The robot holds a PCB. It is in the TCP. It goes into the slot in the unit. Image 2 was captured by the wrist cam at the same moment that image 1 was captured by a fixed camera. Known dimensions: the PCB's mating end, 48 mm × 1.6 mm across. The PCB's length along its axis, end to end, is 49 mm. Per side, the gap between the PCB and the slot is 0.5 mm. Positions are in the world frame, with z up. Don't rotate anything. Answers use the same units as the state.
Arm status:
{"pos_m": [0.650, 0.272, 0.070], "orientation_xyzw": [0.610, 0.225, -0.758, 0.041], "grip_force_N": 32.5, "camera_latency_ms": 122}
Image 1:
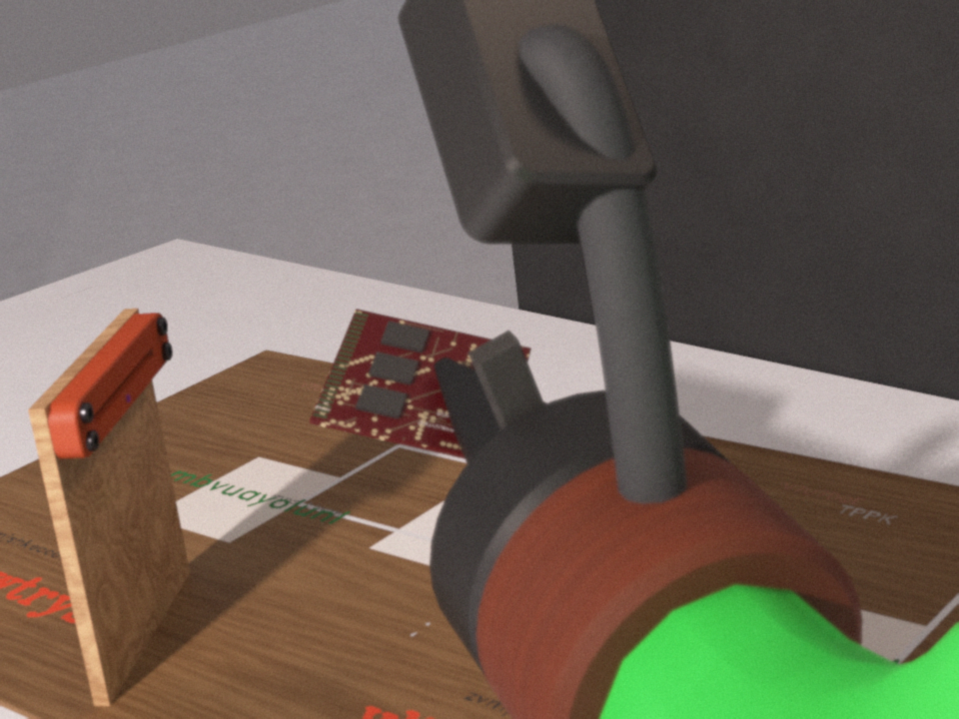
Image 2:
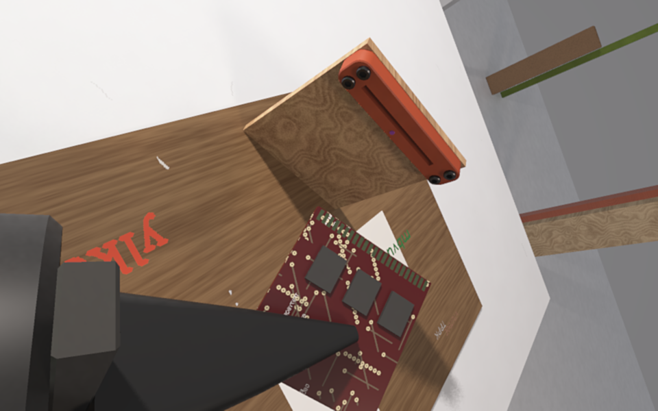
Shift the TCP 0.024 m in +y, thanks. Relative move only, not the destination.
[0.000, 0.024, 0.000]
